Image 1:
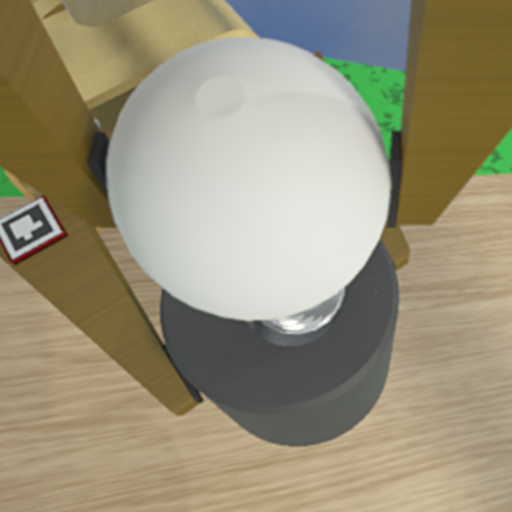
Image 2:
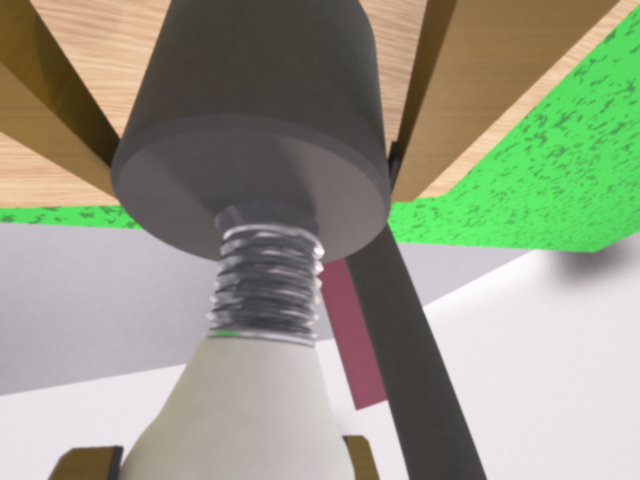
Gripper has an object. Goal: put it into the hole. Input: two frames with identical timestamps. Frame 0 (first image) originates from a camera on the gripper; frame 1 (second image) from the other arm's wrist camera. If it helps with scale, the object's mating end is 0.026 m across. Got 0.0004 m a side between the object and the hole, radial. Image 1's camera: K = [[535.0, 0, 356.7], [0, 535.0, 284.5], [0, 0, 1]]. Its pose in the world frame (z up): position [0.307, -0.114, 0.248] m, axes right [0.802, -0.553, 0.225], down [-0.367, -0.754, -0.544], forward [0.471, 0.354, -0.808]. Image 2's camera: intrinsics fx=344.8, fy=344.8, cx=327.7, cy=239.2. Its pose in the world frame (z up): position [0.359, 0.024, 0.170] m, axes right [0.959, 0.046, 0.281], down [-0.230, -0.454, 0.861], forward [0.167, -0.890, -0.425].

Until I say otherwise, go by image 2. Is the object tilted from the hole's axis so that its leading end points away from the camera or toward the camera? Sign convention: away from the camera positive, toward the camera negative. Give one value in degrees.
-4.6
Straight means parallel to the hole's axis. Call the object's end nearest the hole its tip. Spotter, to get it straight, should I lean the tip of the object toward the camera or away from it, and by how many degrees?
Away from the camera, 4.6°
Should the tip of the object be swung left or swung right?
It should be swung left.
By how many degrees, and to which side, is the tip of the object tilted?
2.9° to the right
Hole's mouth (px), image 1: x=292, y=299
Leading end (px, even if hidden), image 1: x=296, y=289
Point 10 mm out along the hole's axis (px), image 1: x=287, y=283
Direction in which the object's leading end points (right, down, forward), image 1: [0.02, 0.33, 0.94]
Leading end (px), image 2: x=274, y=241
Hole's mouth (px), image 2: x=268, y=229
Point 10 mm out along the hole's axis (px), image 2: x=265, y=264
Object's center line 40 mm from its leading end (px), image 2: x=250, y=415
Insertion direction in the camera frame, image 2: [0.00, -0.89, 0.45]
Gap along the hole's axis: 3.6 mm
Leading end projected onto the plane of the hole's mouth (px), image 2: x=275, y=229
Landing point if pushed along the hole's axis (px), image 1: x=298, y=294
